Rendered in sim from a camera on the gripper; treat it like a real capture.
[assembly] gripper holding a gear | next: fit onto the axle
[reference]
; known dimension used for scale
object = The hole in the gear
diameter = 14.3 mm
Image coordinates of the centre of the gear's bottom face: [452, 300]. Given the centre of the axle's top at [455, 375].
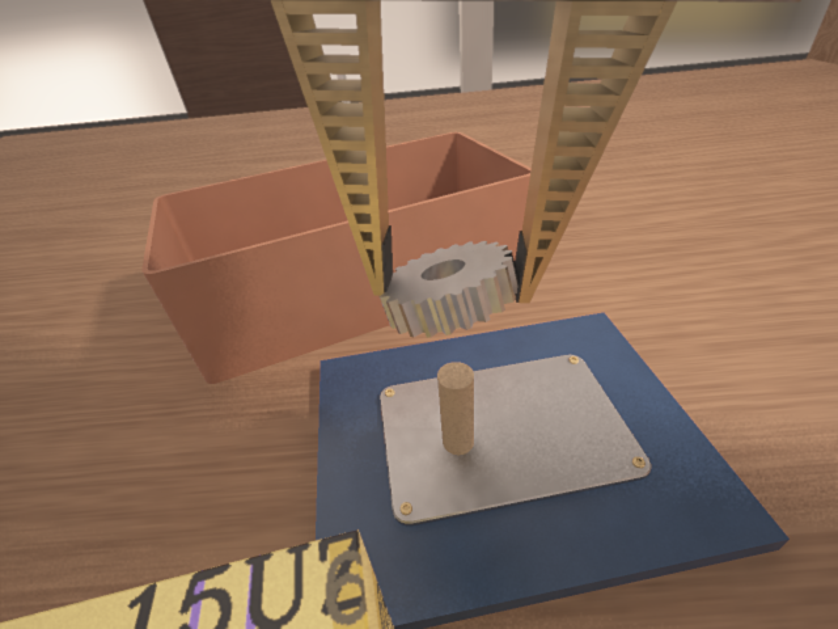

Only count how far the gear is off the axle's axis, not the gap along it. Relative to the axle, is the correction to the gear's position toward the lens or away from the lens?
Away from the lens
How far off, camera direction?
2.1 mm too close to the camera.
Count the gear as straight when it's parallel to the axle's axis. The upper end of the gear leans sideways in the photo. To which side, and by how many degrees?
Left, 13°
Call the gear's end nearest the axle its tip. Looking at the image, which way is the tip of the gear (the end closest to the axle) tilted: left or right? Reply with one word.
right
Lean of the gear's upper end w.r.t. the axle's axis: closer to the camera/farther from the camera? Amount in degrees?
12° farther
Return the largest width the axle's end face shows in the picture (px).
37
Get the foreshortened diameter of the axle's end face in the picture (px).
27
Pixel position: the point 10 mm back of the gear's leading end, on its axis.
[443, 272]
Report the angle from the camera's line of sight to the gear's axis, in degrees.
65
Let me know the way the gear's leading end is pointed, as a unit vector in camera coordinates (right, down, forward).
[0.30, 0.86, 0.42]
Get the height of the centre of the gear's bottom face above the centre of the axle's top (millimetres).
37.2
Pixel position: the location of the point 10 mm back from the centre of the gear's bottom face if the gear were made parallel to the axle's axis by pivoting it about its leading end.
[451, 274]
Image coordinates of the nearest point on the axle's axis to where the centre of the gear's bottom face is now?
[452, 296]
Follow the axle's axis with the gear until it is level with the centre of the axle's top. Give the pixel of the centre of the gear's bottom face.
[455, 379]
